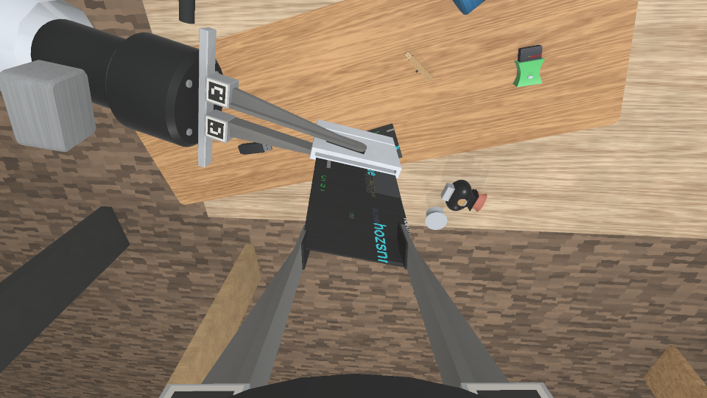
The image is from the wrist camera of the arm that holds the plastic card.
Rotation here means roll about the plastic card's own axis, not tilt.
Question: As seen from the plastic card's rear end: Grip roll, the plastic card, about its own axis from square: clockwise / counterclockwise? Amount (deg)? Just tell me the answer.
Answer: 15° clockwise

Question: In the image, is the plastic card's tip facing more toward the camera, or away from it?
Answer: away

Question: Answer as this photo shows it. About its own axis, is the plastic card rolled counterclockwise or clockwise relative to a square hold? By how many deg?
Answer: 15° clockwise

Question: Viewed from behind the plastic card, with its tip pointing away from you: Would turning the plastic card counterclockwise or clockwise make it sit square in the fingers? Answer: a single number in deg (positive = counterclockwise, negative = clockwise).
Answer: +15

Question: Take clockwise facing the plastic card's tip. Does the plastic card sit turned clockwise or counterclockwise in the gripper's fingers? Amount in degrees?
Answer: 15° counterclockwise
